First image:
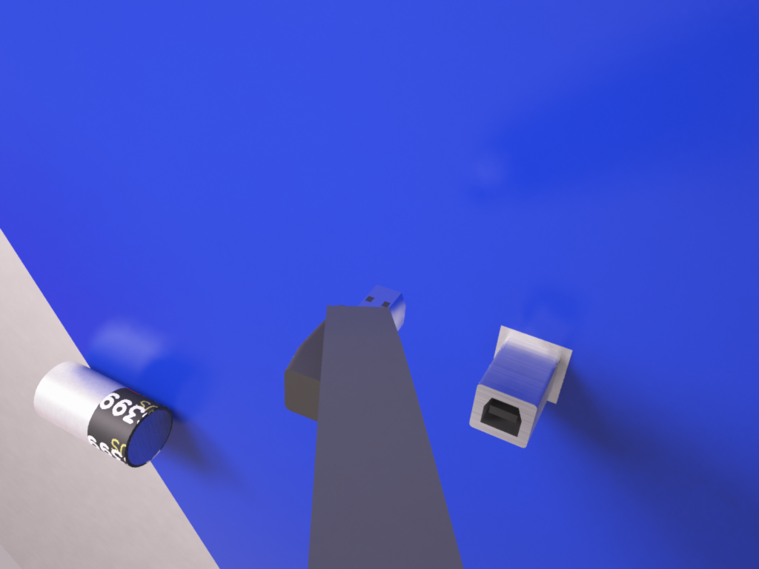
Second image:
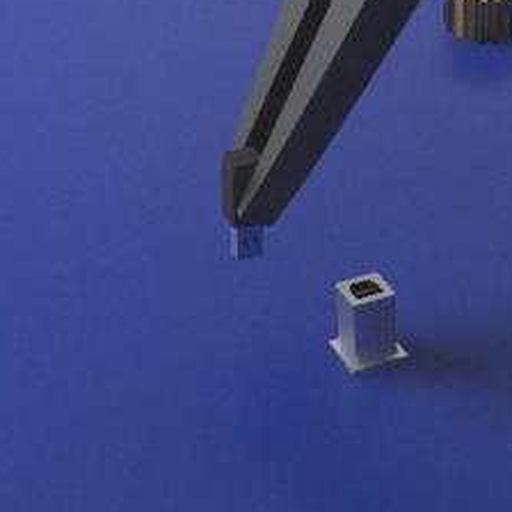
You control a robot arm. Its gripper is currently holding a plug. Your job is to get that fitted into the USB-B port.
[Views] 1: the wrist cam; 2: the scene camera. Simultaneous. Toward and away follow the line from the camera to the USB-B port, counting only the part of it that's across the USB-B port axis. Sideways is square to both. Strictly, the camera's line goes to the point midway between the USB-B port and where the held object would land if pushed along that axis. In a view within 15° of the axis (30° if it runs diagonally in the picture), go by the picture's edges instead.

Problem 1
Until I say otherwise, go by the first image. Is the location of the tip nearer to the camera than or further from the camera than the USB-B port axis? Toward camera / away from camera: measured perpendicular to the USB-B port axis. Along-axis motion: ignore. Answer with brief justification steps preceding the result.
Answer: The first image: tip at (388, 302), USB-B port at (501, 416)
The second image: tip at (246, 252), USB-B port at (364, 288)
Let g be the gap along the axis, d the offset away from the first image's camera, and s the offset to the right in the first image
s ≈ -33.5 mm
In the first image it looks -9.1 mm out along the axis: 0.68 g + 0.72 d + 0.12 s = -9.1
In the second image it looks 12.2 mm out along the axis: 0.83 g - 0.55 d + 0.04 s = 12.2
Solving: g = 7.2 mm, d = -13.8 mm
So: Nearer

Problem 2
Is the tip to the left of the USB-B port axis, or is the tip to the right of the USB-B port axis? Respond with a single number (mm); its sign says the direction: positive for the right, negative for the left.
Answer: -33.5

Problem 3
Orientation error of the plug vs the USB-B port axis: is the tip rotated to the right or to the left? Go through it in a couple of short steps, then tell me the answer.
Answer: Tip at (388, 302)
30 mm back along its center line: (316, 389)
If it were straight, that would be at (308, 385)
The difference has a component of 9.1 px to the right
At about 5.81 px/mm, that's 9.1 / 5.81 = 1.6 mm
Its back end leans asin(1.6 / 30) = 3° that way, so its tip points to the left
So: Left
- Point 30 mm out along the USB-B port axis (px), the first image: (450, 514)
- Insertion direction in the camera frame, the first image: [0.46, -0.45, 0.77]
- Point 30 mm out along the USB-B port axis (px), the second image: (360, 200)
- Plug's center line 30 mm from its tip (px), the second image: (244, 163)
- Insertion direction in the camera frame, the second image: [0.08, 0.90, 0.43]
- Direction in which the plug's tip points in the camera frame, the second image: [0.03, 0.90, 0.43]
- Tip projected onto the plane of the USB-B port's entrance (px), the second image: (247, 272)
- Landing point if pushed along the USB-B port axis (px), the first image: (403, 287)
